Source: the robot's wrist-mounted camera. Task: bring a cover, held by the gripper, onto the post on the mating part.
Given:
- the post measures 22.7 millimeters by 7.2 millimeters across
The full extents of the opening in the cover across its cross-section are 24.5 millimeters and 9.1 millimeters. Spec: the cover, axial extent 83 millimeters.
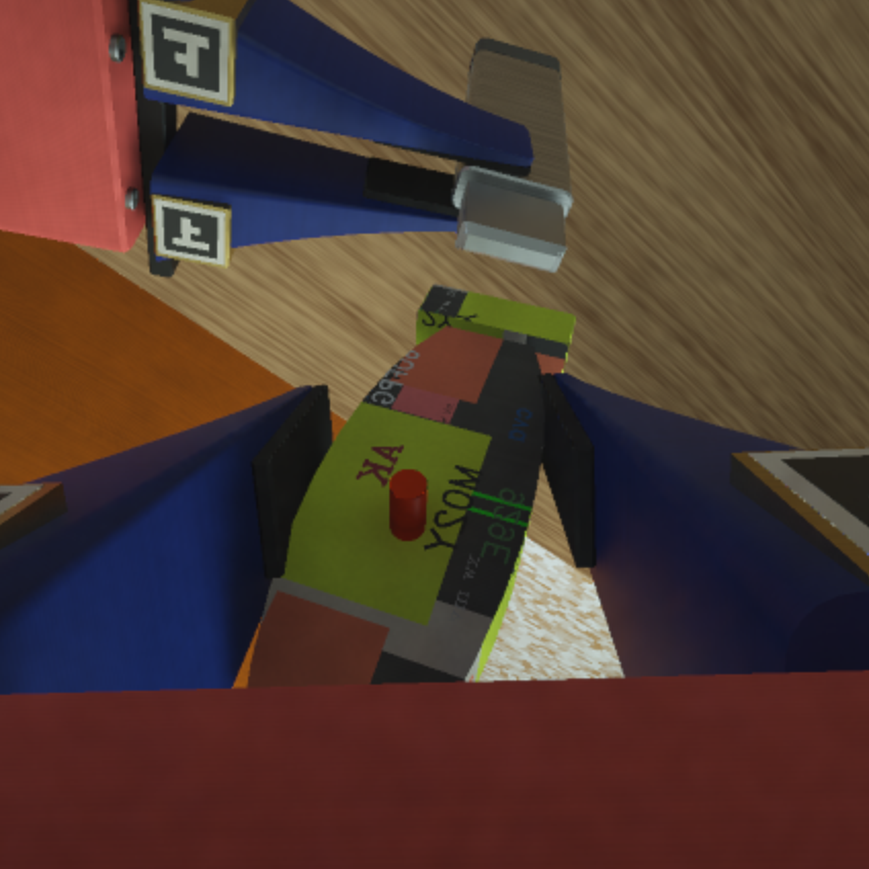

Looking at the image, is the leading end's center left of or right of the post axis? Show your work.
Leading end at x=499, y=323, post at x=510, y=252
Gap along the axis ≈ 18.7 mm
Pushed straight on, it lands at x=501, y=265
Its miss has a component of 7.9 px left
Scale that way ≈ 4.76 px/mm
Offset = 7.9 / 4.76 = 1.7 mm
Answer: left
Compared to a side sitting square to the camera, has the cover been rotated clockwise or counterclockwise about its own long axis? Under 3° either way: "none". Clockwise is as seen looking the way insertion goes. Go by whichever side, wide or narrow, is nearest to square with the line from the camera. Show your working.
Across its leading end, its midline runs from x=430, y=307 to x=571, y=339
Square to the camera, that would run from x=432, y=297 to x=567, y=349
So it's rolled about 11° counterclockwise
Answer: counterclockwise
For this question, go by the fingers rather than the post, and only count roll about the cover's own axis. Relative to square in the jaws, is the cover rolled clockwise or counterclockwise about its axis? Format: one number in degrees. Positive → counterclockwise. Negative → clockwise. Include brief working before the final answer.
Across its leading end, its midline runs from x=430, y=307 to x=571, y=339
Square in the fingers, that would run from x=431, y=314 to x=572, y=333
So it's rolled about 6° clockwise
Answer: -6
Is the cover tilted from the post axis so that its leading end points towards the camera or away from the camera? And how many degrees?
4° away
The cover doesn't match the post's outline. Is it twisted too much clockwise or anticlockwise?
anticlockwise
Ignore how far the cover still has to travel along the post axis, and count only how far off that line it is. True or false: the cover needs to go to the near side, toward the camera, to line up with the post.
True
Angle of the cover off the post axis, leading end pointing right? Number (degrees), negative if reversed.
+12
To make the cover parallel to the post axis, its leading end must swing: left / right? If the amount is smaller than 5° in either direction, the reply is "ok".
left
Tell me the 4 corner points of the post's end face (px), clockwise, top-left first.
x=465, y=229, x=561, y=254, x=552, y=274, x=458, y=250
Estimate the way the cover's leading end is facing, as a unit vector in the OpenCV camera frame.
[0.31, -0.62, 0.72]
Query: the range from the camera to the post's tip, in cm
14.3 cm
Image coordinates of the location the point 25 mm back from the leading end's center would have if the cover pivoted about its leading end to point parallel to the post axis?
x=495, y=423
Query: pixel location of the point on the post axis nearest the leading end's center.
x=508, y=310
